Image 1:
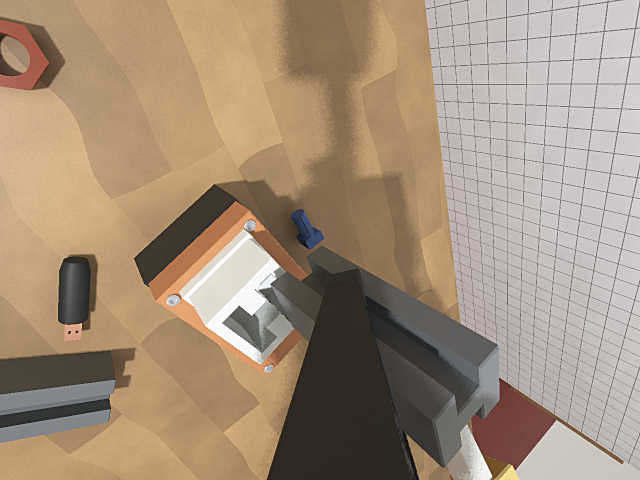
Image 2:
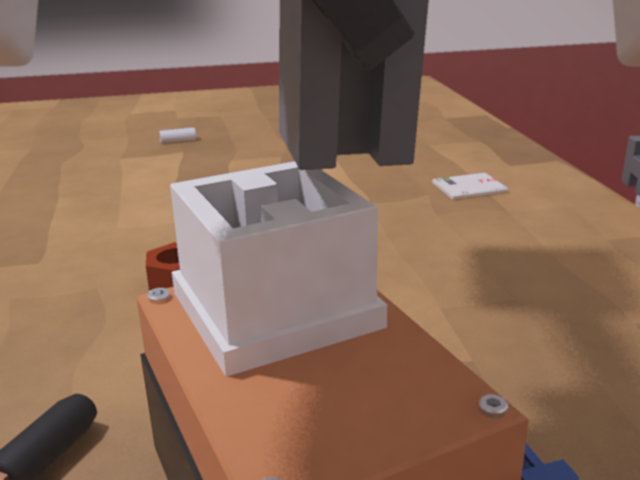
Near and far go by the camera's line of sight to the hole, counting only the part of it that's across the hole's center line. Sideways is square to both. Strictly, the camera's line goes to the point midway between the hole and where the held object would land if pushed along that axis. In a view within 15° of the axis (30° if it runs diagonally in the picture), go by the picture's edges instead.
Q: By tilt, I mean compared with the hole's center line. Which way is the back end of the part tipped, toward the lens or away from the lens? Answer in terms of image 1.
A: Away from the lens
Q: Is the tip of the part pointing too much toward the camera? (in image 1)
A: Yes
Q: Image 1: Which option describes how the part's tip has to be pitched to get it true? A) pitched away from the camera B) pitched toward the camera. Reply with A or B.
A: A
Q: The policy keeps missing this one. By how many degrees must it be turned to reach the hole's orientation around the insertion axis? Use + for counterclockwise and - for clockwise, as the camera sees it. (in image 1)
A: 14°
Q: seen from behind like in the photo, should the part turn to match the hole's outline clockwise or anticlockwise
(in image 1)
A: anticlockwise
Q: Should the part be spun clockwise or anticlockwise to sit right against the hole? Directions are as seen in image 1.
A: anticlockwise
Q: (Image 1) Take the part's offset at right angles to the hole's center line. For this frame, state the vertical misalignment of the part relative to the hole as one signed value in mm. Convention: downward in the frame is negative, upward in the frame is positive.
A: +22.2 mm
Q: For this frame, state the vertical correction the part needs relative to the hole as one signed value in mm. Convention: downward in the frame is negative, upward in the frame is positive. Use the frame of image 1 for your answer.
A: -22.2 mm
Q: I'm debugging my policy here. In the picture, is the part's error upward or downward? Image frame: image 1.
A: Upward
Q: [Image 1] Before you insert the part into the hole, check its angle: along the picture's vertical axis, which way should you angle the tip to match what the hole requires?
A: Up
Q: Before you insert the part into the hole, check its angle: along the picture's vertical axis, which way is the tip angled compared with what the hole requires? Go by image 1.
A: Down
